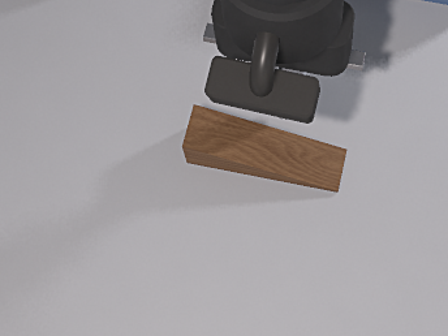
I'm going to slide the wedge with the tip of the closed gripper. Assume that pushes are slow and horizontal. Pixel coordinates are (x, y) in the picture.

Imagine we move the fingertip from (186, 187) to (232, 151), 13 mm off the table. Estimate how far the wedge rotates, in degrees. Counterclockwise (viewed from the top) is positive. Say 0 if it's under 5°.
-14
